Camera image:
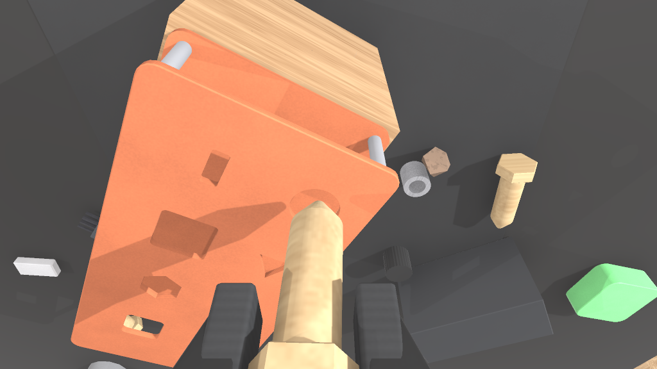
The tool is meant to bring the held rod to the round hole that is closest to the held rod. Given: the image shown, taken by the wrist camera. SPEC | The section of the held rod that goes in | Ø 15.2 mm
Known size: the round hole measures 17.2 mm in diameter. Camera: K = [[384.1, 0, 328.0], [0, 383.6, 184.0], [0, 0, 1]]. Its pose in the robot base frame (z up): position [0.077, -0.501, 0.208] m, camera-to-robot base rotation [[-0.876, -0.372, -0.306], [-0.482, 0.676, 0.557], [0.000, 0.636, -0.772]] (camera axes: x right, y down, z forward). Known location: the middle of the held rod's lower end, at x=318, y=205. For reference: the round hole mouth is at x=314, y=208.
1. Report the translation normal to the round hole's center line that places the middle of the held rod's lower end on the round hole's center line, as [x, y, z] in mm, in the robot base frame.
[-2.2, 7.4, 0.0]
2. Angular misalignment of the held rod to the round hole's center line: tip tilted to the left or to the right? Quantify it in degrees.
2° right
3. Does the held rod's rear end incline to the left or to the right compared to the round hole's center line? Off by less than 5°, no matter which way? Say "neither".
neither
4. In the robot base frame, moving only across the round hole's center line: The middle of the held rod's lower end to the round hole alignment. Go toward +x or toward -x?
-x
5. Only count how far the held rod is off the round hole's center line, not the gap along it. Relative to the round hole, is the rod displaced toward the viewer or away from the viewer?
Toward the viewer
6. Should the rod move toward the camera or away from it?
away
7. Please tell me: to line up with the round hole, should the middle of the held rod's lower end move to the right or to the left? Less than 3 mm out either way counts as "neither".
neither
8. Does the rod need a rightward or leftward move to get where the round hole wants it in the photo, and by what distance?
Leftward, 1.3 mm
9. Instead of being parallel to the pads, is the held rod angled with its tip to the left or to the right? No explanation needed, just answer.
Right
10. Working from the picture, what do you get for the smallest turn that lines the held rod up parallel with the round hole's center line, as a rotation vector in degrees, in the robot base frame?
[1, -2, 0]
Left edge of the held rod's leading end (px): x=311, y=205
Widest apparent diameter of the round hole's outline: 51 px
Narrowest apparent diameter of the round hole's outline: 37 px
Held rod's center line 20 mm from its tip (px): x=314, y=255
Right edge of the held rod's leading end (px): x=325, y=205
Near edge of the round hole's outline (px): x=315, y=189
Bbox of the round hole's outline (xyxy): [288, 189, 340, 226]
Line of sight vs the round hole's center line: 43°
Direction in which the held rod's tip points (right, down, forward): [0.04, -0.64, 0.77]
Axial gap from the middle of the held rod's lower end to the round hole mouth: 6.8 mm
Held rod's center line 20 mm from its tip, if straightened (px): x=317, y=255
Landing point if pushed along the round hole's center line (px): x=319, y=191
